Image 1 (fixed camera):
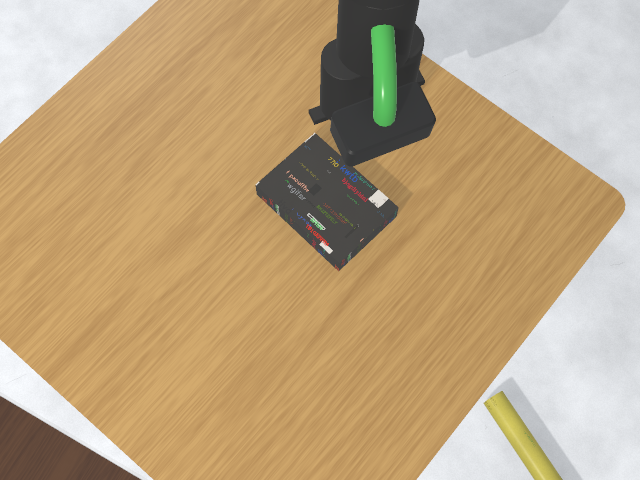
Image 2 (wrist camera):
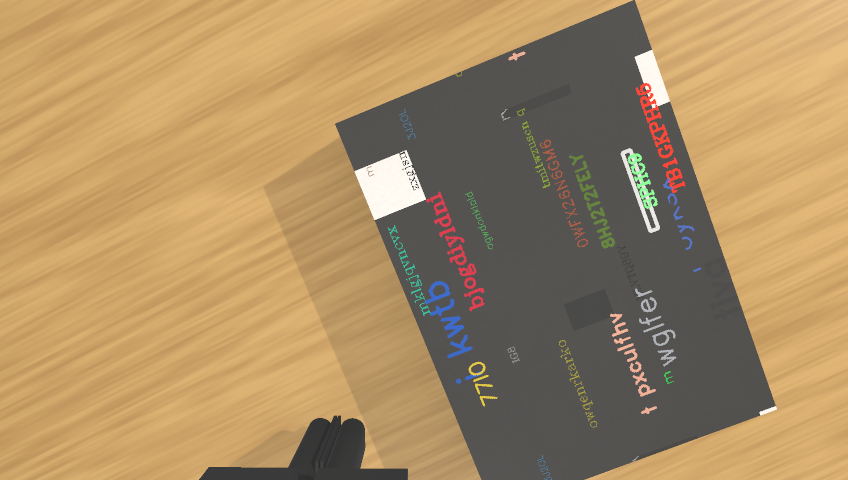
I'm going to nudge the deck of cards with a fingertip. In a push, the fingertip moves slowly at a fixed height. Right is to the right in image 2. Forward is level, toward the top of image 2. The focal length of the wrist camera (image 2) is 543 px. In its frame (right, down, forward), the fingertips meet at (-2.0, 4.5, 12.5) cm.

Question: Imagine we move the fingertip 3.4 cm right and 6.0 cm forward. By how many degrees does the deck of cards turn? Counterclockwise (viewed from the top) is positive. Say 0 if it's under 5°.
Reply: -33
